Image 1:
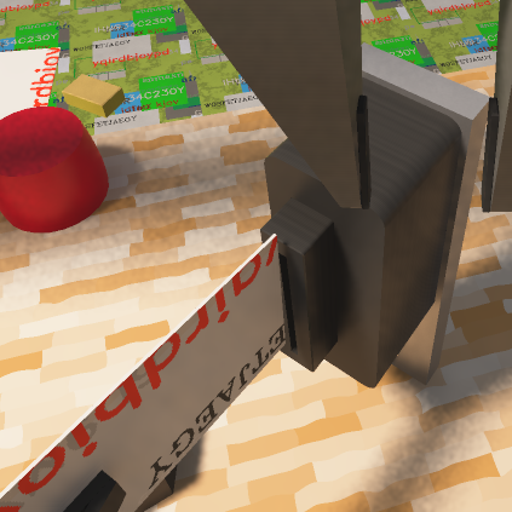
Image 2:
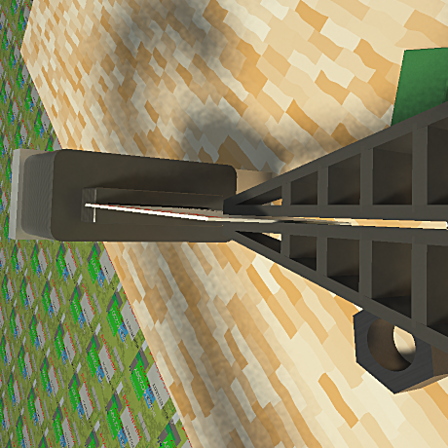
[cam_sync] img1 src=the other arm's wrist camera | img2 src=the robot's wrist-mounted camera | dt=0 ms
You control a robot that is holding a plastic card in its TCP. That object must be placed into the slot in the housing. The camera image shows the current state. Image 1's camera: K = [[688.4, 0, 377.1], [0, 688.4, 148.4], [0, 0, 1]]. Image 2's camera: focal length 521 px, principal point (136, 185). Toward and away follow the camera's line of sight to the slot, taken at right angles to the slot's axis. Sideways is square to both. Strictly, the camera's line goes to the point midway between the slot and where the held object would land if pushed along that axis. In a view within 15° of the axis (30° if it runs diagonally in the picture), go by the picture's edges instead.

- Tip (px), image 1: (280, 293)
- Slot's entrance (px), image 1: (289, 308)
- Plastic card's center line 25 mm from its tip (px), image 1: (218, 357)
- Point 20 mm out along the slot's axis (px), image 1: (245, 360)
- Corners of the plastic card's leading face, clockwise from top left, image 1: (274, 236), (277, 238), (285, 340), (283, 339)
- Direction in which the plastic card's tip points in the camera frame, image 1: [0.57, -0.55, 0.61]
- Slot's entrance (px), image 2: (163, 208)
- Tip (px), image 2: (143, 207)
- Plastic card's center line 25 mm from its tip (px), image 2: (173, 210)
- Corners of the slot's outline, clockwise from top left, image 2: (108, 202), (213, 207), (213, 213), (107, 209)
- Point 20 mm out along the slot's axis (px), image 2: (190, 209)
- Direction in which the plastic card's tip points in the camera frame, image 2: [-0.46, -0.01, 0.89]
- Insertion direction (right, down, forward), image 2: [-0.50, 0.01, 0.87]
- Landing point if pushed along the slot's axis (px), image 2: (140, 207)
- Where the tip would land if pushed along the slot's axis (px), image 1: (286, 286)
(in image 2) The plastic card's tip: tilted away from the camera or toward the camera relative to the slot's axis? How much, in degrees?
2.4 degrees away
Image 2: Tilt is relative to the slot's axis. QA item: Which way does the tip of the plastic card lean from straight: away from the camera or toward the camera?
The tip leans 2.4° away from the camera.
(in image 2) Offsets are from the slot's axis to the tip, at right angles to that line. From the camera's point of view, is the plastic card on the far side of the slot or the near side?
The near side
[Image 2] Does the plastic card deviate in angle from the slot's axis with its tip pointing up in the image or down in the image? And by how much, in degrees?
1.4 degrees up
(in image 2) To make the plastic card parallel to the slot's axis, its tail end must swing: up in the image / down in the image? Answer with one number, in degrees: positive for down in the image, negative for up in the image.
-1.4
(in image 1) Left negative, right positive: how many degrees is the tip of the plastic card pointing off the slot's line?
2.3°
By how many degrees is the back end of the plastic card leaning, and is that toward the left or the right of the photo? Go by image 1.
2.3°, toward the left.
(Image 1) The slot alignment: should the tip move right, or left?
Right
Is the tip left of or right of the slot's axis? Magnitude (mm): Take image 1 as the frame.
5 mm left
